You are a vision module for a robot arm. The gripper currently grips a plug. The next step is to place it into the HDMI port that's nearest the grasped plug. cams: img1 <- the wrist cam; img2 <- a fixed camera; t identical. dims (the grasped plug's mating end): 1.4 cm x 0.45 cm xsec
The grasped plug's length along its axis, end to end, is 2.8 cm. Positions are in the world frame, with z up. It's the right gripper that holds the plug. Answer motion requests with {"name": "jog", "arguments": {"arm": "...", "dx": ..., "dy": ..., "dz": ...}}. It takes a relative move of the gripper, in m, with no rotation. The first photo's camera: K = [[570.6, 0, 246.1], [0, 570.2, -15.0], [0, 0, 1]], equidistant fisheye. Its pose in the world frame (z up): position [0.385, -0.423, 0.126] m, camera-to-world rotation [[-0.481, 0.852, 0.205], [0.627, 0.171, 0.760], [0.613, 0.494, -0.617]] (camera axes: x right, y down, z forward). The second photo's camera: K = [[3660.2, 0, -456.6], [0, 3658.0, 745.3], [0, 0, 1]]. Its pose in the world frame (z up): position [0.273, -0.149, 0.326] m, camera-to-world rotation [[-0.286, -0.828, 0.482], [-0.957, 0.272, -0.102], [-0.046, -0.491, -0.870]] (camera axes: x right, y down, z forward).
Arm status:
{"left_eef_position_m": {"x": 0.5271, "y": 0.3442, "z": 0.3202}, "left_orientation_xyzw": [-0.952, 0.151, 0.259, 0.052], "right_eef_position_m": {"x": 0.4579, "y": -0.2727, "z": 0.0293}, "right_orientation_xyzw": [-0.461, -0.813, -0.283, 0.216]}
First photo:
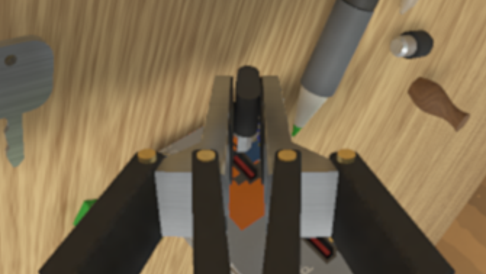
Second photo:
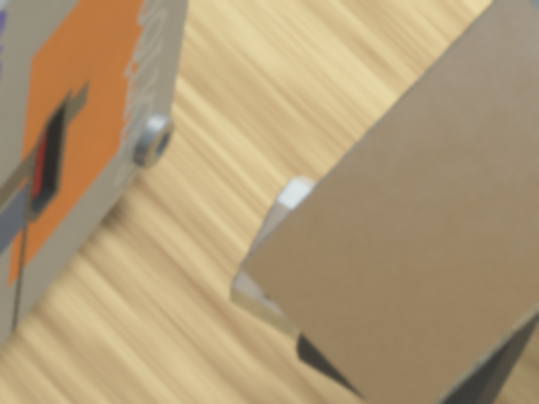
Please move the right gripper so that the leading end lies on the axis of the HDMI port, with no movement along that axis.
{"name": "jog", "arguments": {"arm": "right", "dx": -0.0012, "dy": 0.0015, "dz": -0.0027}}
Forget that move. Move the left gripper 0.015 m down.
{"name": "jog", "arguments": {"arm": "left", "dx": 0.0000, "dy": 0.0000, "dz": -0.0150}}
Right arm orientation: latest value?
[-0.461, -0.813, -0.283, 0.216]
